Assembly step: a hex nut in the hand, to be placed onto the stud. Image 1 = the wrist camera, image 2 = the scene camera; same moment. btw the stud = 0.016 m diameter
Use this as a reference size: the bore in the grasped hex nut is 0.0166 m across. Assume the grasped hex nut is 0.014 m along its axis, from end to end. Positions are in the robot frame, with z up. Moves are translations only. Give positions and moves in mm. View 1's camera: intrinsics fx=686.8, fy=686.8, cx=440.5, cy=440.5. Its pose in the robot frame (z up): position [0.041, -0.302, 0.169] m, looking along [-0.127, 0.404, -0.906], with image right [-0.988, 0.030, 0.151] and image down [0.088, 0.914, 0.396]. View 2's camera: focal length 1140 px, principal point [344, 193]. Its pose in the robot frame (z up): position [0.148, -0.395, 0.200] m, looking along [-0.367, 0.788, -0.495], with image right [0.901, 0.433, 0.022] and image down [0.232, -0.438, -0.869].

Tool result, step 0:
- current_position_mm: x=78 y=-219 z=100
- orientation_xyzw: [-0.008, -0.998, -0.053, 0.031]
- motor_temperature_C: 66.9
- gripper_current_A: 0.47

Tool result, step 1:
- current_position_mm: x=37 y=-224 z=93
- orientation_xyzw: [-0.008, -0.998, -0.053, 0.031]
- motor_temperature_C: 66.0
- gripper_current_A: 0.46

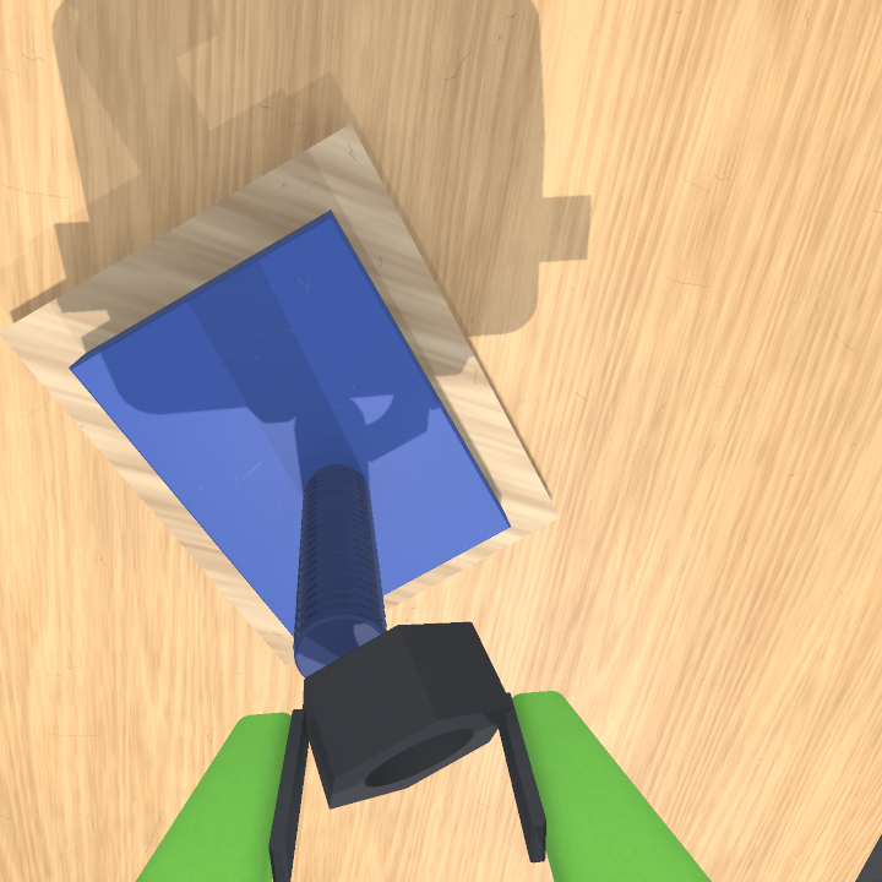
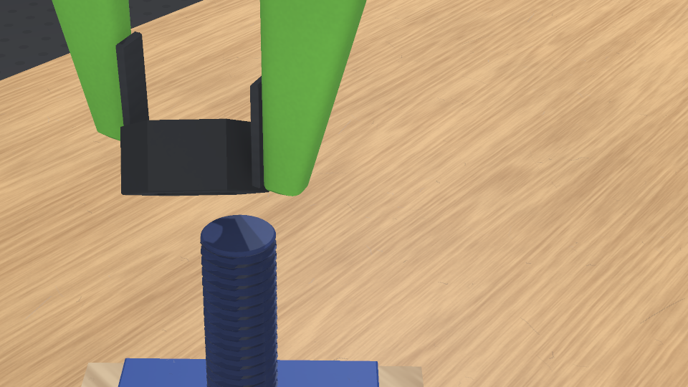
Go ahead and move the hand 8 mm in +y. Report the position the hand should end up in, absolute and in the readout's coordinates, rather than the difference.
x=37 y=-216 z=93
